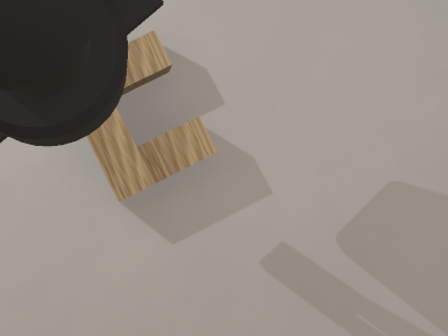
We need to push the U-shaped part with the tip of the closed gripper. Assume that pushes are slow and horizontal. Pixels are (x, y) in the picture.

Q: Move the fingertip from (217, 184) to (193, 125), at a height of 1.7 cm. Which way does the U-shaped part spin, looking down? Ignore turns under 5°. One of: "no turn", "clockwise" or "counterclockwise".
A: counterclockwise
